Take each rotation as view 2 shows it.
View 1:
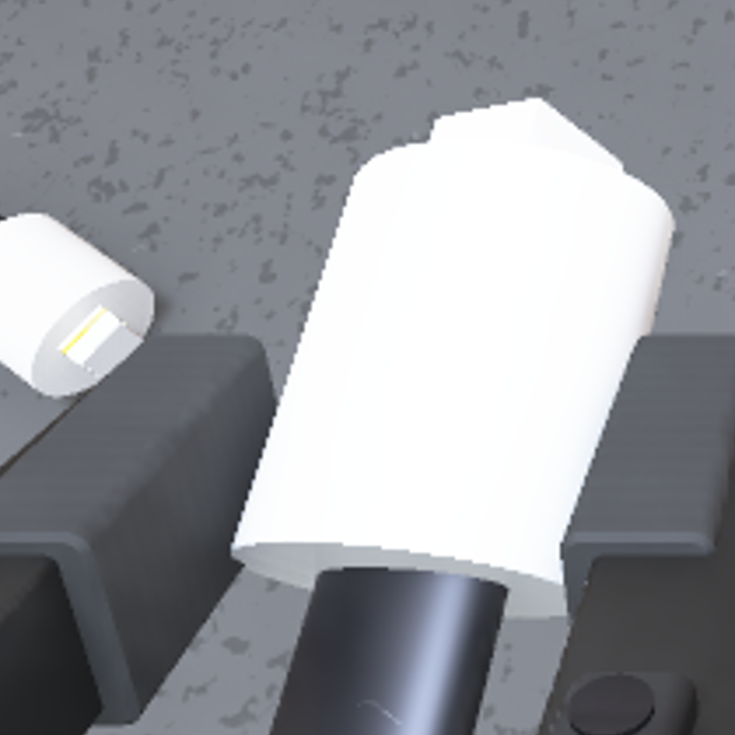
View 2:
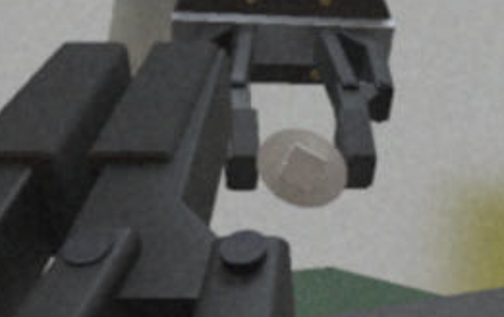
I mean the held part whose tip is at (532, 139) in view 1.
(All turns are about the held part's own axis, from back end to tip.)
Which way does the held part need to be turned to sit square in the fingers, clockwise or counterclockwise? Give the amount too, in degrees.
Counterclockwise, 27.0 deg
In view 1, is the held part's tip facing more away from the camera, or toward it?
Away
